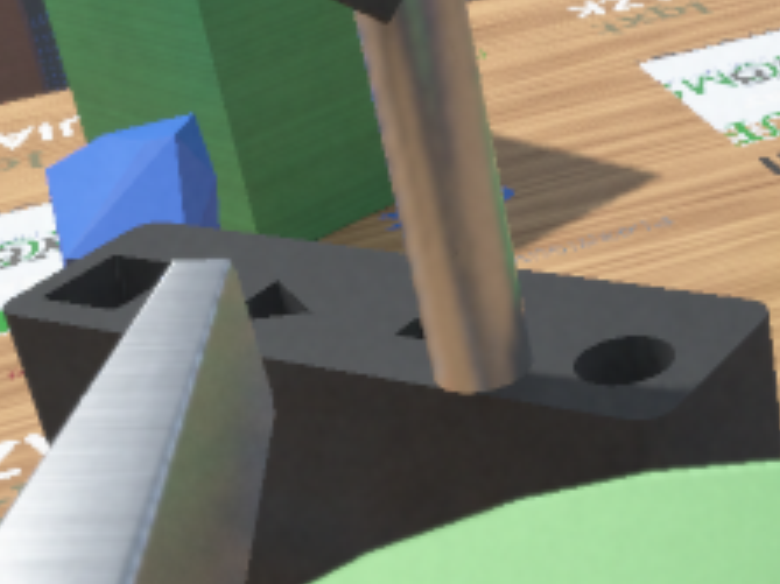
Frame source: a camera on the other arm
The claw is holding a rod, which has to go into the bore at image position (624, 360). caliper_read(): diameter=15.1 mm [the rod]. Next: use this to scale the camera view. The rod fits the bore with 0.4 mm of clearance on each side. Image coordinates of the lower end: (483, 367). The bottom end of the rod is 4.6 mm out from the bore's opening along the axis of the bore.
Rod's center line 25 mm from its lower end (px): (452, 216)
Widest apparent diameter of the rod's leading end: 101 px
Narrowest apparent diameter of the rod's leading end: 45 px
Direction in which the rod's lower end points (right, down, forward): [0.11, 0.88, 0.47]
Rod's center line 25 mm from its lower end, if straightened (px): (452, 216)
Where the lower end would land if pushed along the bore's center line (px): (488, 394)
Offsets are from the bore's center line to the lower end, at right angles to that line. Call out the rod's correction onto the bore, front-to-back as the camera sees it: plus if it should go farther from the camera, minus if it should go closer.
+3 mm
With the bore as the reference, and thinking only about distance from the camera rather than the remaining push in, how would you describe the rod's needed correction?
Further from the camera
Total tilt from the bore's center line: 0.0 deg
